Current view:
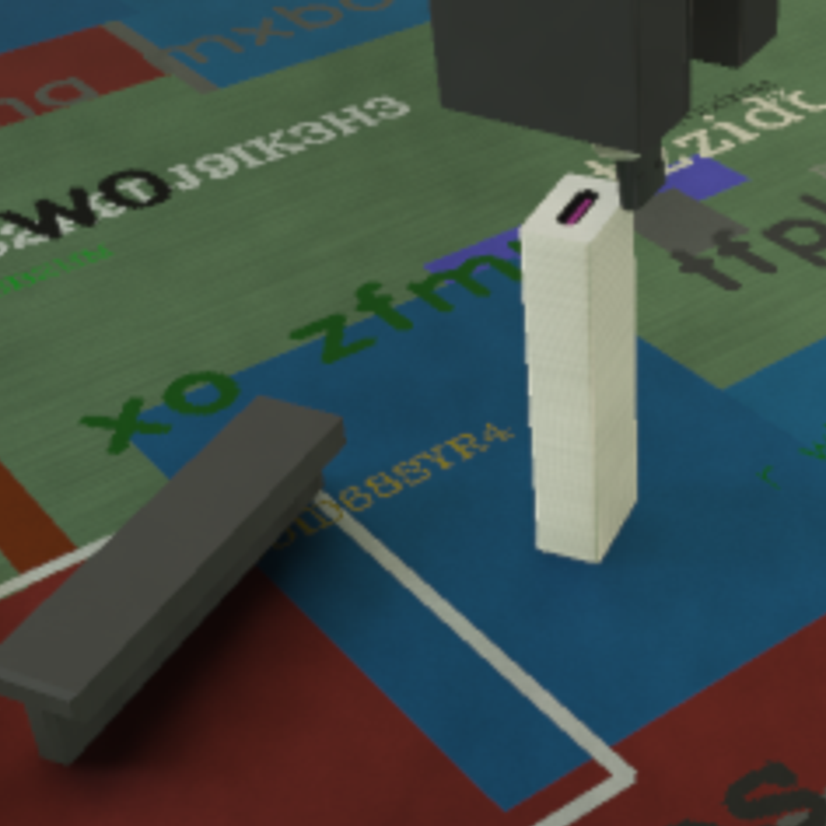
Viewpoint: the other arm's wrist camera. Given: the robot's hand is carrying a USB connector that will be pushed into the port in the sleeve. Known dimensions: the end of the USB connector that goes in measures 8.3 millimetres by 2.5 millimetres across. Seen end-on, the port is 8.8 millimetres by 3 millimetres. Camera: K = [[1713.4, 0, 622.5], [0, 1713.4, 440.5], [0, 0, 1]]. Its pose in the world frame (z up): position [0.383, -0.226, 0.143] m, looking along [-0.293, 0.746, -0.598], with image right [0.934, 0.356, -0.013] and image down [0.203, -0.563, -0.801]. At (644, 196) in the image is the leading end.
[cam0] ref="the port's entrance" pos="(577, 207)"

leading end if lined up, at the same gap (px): (577, 181)

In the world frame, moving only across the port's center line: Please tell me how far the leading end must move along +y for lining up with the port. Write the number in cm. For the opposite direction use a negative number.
0.06

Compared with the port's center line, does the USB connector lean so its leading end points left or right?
right

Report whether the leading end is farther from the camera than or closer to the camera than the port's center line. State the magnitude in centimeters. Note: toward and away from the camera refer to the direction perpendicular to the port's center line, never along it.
closer, 0.37 cm

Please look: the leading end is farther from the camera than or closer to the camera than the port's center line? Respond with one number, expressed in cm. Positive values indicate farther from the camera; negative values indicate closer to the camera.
-0.37

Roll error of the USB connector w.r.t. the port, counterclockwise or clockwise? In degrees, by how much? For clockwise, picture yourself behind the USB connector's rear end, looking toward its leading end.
clockwise, 7 degrees

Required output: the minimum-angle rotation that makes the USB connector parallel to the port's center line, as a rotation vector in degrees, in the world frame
[1, 7, 0]
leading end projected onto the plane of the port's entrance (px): (644, 221)
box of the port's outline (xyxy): [555, 189, 599, 225]

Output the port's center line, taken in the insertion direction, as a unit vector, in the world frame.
[0.00, 0.00, -1.00]

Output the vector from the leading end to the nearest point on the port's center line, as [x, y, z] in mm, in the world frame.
[-8.4, 0.6, 0.0]
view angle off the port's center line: 61 degrees
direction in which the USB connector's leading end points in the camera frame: [0.12, 0.83, 0.55]
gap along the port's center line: 0.33 cm

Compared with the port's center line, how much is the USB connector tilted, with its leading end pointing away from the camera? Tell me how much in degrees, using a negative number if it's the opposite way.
-3

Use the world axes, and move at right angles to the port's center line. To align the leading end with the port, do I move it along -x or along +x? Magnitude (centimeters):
-x, 0.84 cm
